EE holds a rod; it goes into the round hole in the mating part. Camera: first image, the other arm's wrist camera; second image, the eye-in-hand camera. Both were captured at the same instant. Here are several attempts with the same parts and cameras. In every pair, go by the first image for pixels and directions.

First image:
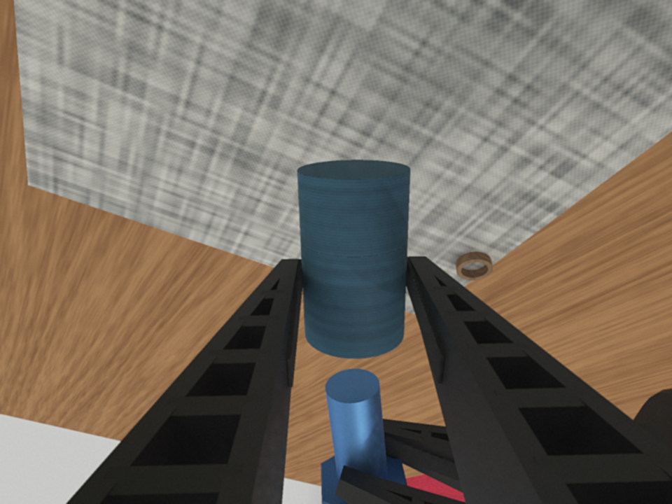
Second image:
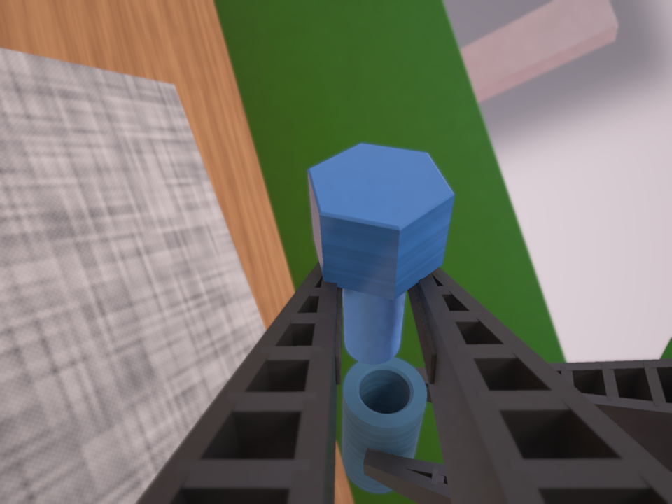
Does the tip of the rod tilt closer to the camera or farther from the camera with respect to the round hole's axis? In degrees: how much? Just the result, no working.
closer, 1°
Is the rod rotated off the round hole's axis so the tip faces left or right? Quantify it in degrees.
left, 5°
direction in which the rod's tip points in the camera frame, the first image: [-0.11, -0.93, -0.35]
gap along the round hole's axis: 20.4 mm

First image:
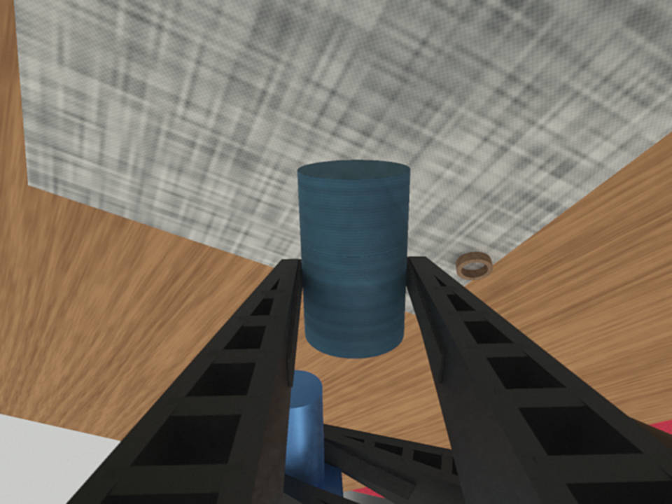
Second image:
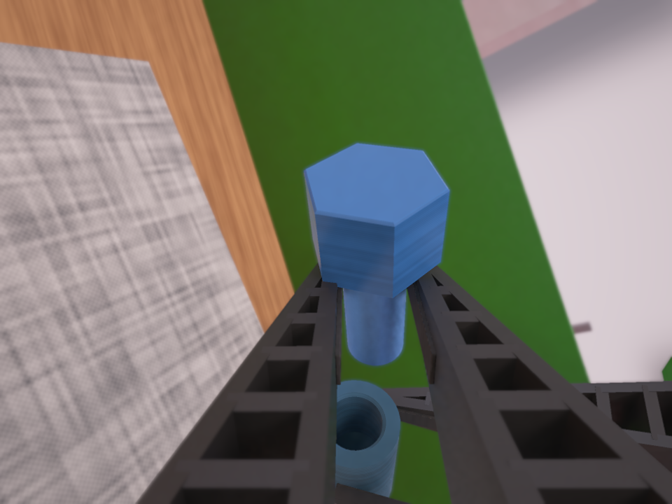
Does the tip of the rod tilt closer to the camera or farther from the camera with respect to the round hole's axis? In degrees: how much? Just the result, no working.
closer, 2°
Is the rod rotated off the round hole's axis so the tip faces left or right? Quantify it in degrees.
right, 1°
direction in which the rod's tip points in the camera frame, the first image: [-0.01, -0.93, -0.38]
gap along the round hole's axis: 16.0 mm

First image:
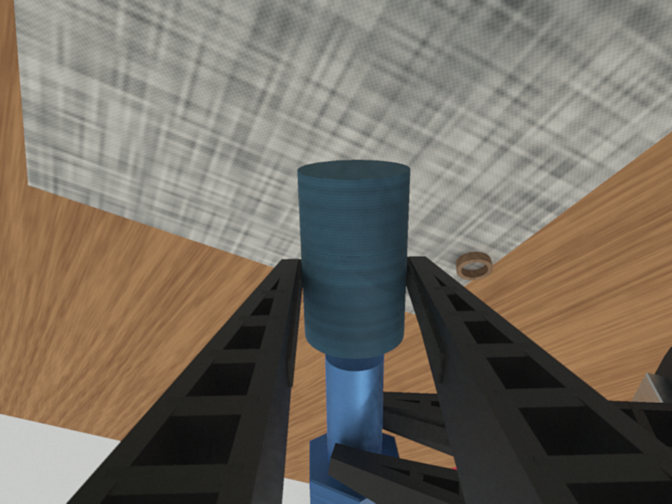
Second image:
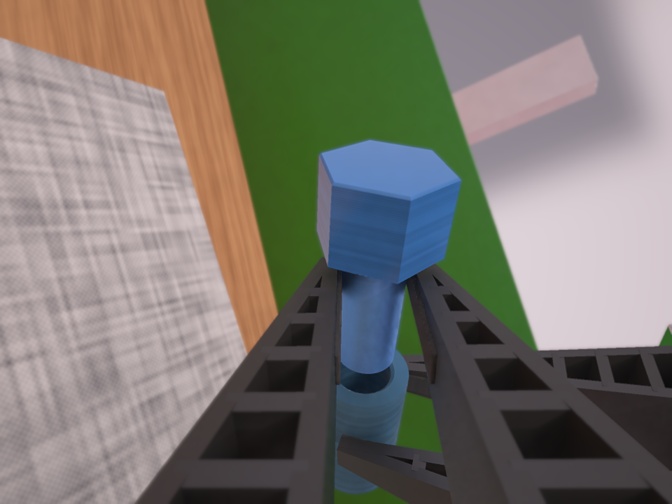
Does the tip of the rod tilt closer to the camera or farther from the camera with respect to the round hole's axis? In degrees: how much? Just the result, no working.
0°
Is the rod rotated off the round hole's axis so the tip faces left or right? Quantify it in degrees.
0°
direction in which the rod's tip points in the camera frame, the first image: [-0.01, -0.94, -0.34]
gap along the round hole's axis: 6.9 mm

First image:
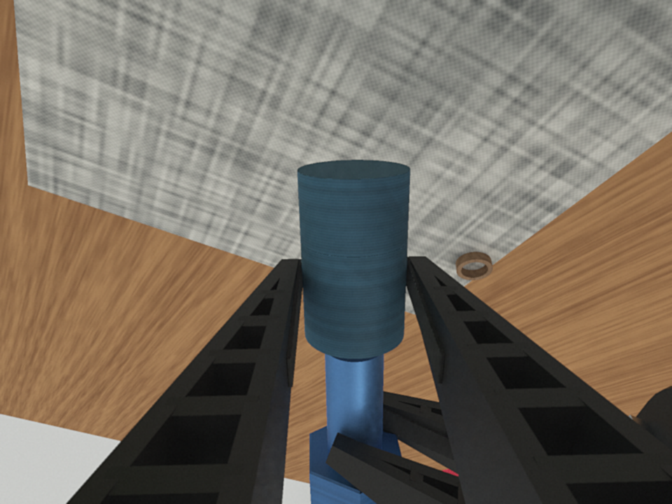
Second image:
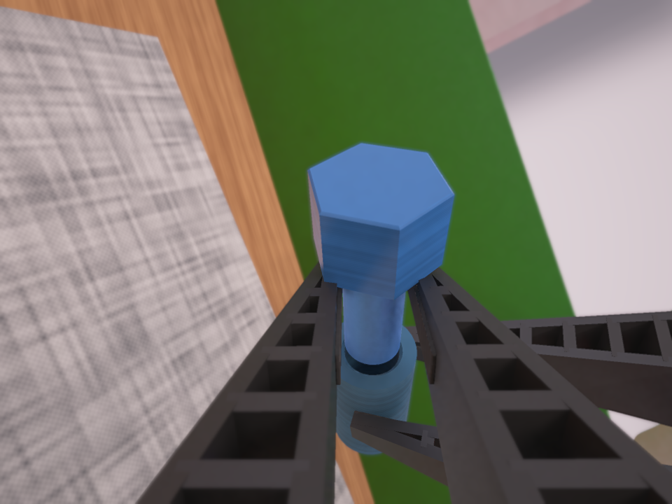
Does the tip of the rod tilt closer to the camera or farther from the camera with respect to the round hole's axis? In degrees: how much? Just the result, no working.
0°
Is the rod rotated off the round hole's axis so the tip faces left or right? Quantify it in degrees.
0°
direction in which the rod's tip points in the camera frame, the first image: [-0.02, -0.94, -0.34]
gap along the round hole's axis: 4.2 mm

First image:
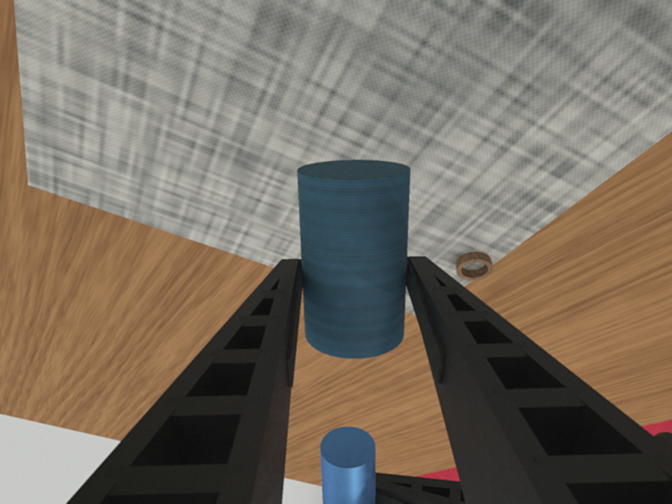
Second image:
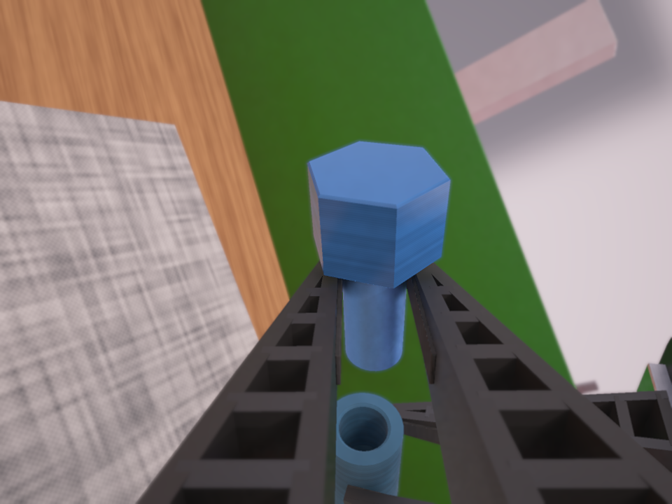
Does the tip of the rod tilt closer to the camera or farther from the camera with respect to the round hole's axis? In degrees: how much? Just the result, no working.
closer, 1°
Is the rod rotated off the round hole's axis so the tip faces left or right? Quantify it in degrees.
0°
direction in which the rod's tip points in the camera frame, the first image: [-0.03, -0.94, -0.35]
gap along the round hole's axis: 35.3 mm

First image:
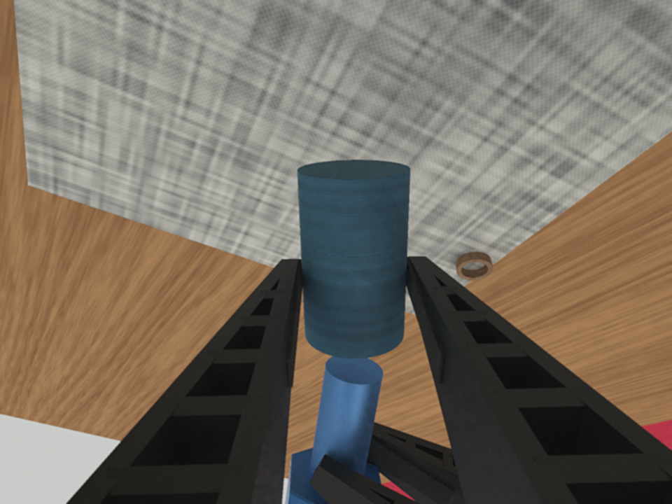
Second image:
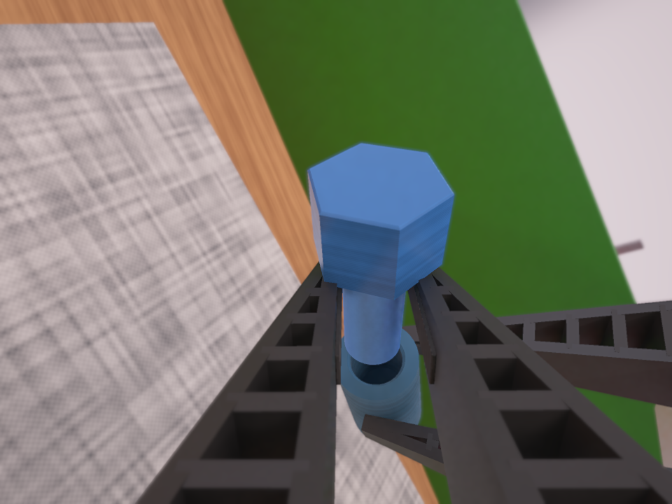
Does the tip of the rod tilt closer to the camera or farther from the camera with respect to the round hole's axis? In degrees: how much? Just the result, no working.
farther, 5°
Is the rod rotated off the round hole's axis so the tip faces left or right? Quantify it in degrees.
right, 9°
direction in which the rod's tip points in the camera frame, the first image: [0.14, -0.96, -0.26]
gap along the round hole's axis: 11.3 mm
